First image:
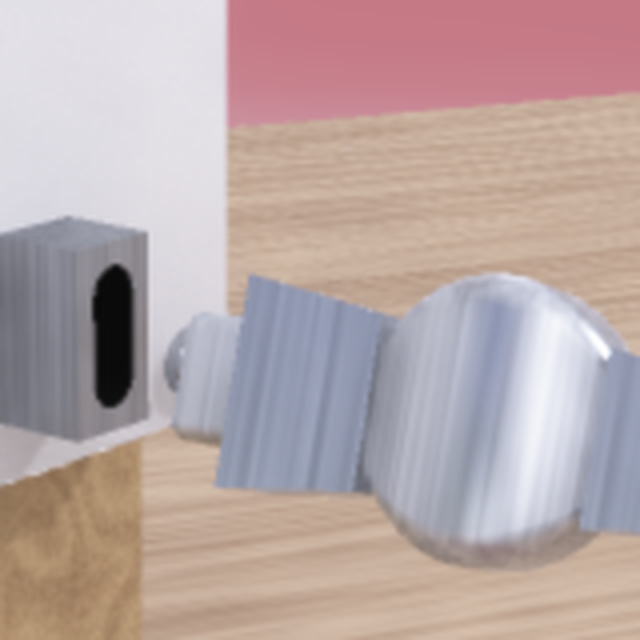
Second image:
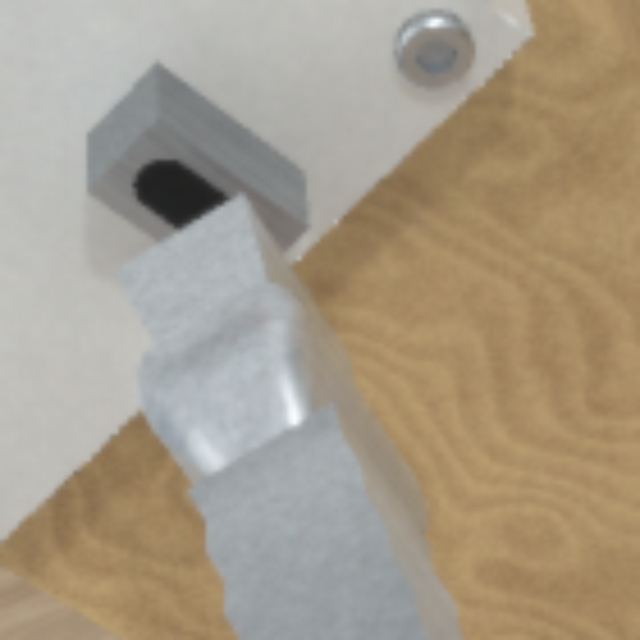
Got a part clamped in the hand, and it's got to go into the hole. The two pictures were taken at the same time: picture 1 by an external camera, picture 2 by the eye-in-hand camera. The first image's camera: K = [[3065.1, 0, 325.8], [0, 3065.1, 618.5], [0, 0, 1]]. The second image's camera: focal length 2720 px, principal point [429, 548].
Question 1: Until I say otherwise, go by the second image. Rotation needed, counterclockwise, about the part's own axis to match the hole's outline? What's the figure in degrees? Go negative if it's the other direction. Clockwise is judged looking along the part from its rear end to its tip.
+19

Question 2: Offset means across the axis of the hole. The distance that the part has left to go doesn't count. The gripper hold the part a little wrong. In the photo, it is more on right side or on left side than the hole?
Right side

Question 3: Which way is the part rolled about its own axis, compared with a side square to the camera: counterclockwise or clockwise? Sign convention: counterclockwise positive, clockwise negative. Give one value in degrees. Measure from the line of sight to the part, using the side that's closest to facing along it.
+12

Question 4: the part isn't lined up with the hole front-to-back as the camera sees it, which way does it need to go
forward, toward the camera

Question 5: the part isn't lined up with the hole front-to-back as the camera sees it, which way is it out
back, away from the camera

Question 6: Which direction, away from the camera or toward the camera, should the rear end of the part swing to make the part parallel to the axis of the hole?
Away

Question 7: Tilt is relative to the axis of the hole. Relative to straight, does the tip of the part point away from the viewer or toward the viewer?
away

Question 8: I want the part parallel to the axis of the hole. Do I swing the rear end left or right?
Left
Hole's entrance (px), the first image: [113, 336]
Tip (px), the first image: [189, 375]
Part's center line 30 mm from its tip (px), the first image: [557, 434]
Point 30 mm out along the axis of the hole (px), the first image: [432, 406]
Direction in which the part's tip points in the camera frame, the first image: [-0.90, -0.17, 0.39]
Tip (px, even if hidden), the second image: [220, 277]
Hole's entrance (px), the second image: [199, 210]
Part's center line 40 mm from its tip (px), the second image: [326, 561]
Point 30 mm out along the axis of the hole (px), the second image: [208, 454]
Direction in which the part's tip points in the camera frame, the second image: [-0.23, -0.52, 0.82]
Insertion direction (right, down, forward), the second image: [-0.09, -0.64, 0.76]
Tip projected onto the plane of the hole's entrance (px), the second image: [217, 222]
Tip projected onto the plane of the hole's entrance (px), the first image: [114, 358]

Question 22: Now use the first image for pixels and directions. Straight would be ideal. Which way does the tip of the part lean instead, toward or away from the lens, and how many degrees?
Toward the lens, 11°

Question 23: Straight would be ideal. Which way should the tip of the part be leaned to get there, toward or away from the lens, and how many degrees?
Away from the lens, 11°

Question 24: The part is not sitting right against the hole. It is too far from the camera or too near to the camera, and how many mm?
Too far from the camera, by 0.7 mm.

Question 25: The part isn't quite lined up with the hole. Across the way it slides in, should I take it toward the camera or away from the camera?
toward
